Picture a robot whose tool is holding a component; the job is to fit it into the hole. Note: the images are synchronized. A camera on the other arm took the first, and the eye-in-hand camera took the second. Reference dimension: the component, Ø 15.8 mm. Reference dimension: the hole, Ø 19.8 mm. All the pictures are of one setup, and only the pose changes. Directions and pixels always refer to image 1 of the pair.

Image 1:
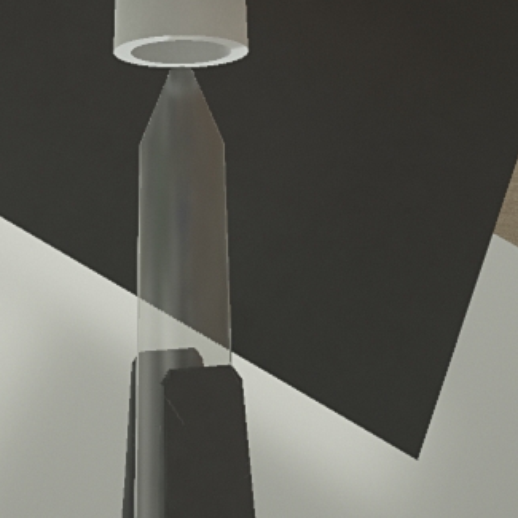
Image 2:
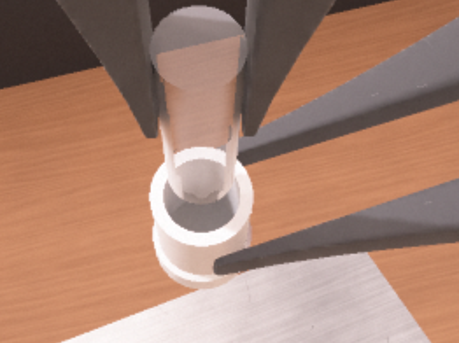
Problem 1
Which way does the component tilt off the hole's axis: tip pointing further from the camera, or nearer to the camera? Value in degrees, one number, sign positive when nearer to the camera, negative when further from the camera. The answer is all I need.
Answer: 0
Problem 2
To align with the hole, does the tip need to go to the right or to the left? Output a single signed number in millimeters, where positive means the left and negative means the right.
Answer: 0.0
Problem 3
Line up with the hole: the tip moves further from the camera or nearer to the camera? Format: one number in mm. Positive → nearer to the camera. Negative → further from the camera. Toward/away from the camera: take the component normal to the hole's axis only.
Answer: 0.0
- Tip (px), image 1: (181,68)
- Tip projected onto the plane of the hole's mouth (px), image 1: (181,52)

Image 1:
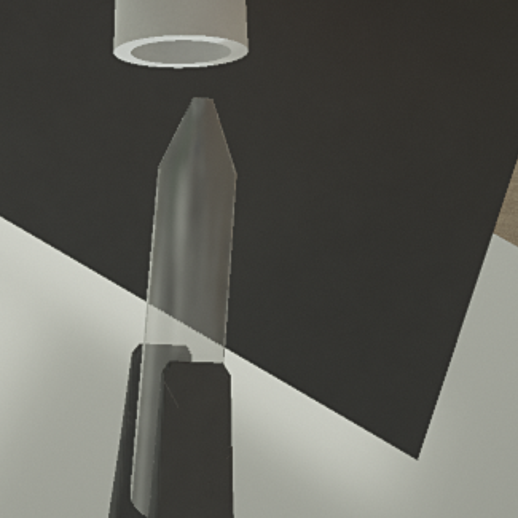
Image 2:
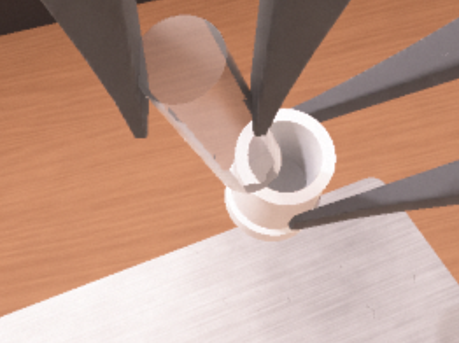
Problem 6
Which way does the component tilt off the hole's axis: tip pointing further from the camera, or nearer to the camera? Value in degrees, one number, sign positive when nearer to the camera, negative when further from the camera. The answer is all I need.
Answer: 13
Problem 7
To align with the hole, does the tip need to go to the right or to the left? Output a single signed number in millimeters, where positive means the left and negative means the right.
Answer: 4.2
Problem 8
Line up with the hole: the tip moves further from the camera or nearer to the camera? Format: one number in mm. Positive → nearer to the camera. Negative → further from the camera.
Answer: 9.6
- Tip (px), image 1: (202,98)
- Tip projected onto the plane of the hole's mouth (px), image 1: (202,63)
